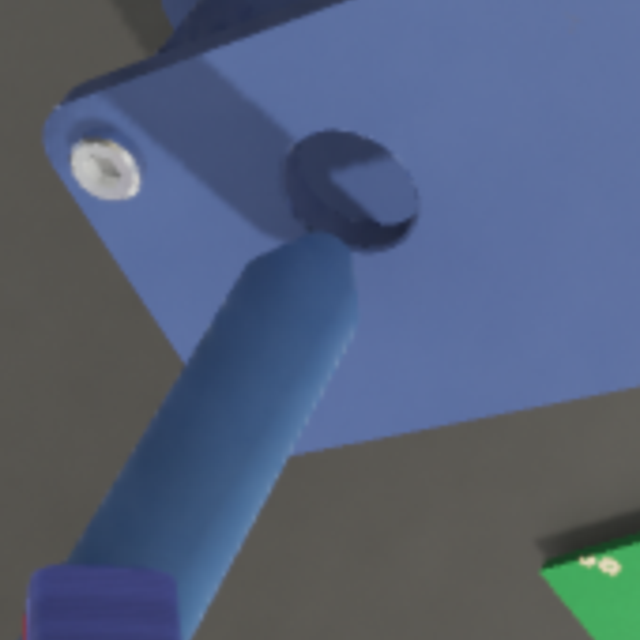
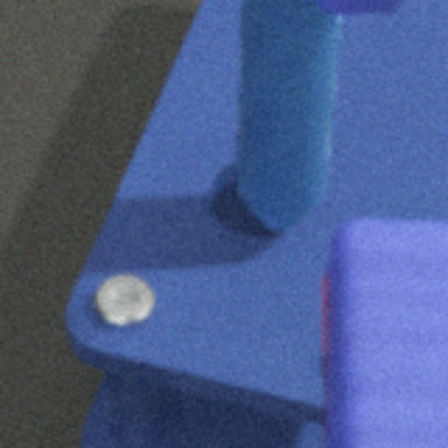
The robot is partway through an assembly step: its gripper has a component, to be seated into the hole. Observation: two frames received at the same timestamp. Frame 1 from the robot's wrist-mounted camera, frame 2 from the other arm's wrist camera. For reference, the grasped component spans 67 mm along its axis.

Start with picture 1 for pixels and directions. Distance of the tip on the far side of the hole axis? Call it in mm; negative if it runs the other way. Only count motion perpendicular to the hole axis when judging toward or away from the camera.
4

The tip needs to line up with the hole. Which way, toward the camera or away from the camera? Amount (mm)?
Toward, 4 mm

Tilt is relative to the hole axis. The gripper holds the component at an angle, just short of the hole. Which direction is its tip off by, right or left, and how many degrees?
Left, 2 degrees

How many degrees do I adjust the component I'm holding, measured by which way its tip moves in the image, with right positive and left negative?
2°

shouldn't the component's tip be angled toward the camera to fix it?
no
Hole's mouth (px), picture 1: [347, 192]
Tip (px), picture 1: [325, 254]
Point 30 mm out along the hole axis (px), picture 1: [176, 459]
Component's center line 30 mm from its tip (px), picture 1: [159, 544]
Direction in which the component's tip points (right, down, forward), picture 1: [0.45, -0.61, 0.65]
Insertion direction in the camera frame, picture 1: [0.47, -0.57, 0.68]
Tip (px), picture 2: [279, 213]
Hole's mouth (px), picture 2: [257, 194]
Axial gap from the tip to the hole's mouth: 2 mm
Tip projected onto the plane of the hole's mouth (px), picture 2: [279, 225]
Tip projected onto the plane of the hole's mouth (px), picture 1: [335, 238]

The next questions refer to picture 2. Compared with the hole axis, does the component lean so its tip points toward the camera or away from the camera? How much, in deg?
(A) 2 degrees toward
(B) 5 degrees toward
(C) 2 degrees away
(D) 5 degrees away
C
